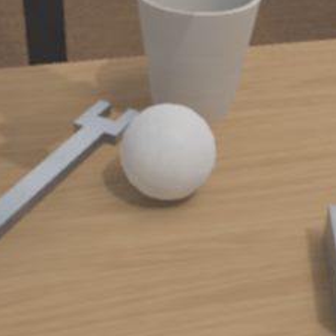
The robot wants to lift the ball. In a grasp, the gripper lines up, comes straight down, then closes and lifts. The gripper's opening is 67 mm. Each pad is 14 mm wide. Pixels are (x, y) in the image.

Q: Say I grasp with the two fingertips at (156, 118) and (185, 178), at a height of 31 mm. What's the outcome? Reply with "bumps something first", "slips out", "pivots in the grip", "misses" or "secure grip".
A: secure grip
